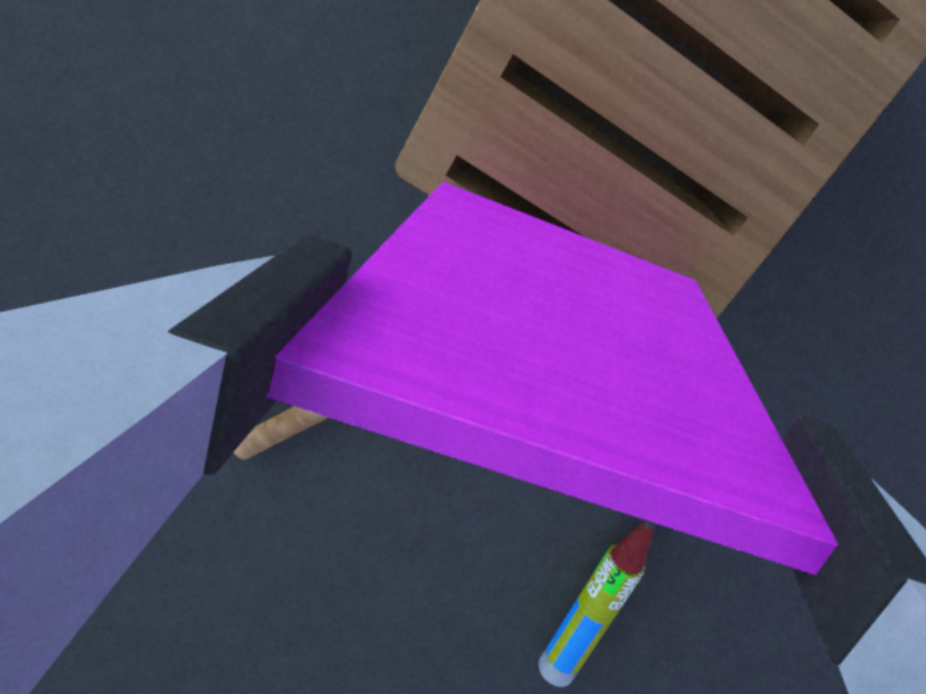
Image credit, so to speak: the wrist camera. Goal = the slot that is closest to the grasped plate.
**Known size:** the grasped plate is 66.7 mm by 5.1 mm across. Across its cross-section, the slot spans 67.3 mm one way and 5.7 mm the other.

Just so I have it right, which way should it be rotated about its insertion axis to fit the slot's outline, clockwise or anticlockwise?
Clockwise
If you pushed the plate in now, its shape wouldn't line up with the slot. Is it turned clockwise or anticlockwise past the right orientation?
It's turned anticlockwise past it.
